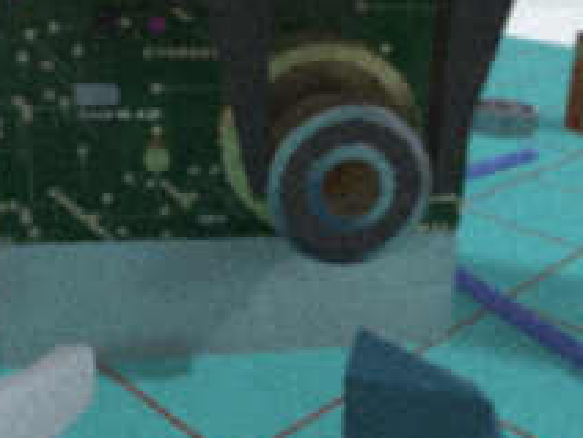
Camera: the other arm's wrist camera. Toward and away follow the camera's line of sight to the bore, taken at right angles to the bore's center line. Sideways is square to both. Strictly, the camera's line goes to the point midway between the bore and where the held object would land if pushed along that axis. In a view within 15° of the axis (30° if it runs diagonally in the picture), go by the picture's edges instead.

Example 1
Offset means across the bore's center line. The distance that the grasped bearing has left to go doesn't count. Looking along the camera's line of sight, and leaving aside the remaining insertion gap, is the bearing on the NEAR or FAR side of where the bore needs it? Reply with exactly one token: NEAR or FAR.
FAR
